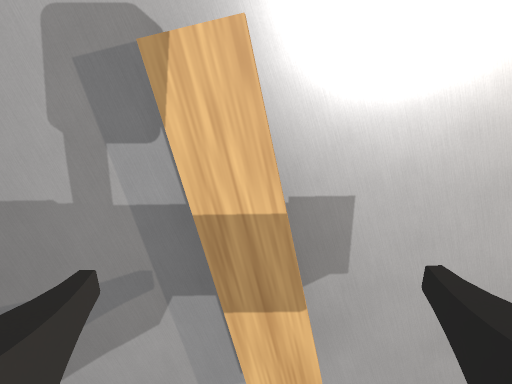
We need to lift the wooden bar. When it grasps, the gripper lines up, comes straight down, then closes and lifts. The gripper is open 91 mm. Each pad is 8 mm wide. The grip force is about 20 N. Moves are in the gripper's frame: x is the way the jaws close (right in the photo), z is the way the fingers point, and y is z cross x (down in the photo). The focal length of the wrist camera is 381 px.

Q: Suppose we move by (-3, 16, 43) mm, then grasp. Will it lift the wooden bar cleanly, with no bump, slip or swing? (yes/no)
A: yes

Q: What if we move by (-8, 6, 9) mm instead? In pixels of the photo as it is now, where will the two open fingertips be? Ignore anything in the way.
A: (88, 279) and (382, 275)

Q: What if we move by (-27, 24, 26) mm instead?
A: (64, 292) and (311, 289)
